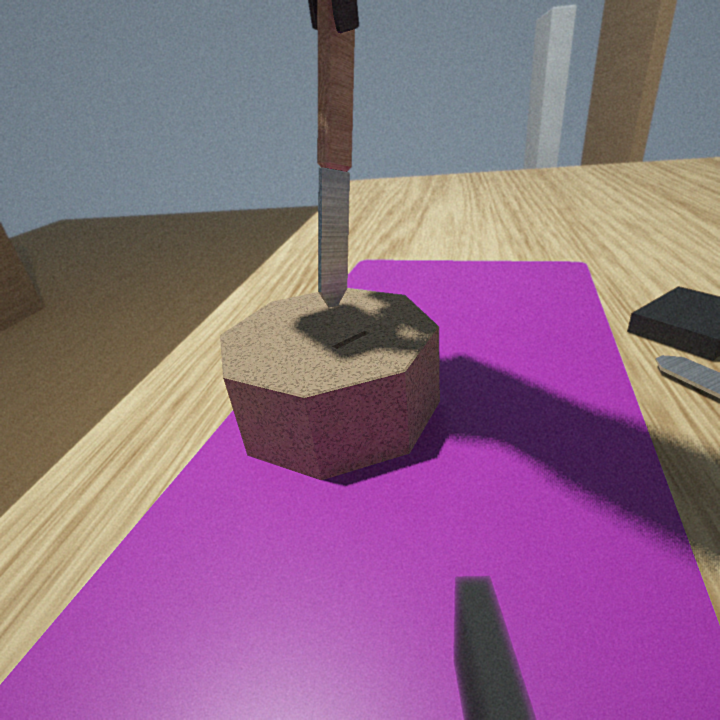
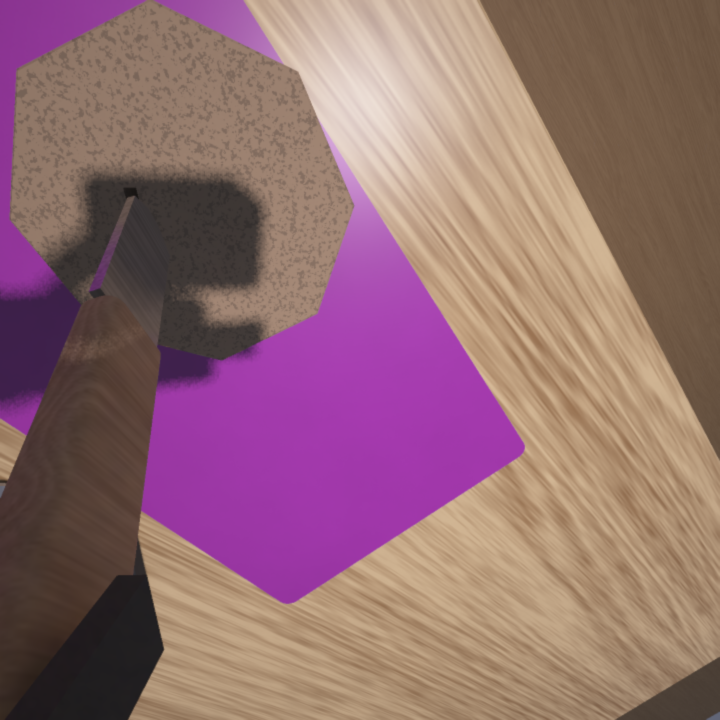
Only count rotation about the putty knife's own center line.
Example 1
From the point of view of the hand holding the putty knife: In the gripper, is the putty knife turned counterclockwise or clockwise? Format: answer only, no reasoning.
counterclockwise
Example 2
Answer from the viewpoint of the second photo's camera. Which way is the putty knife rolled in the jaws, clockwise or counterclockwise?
counterclockwise
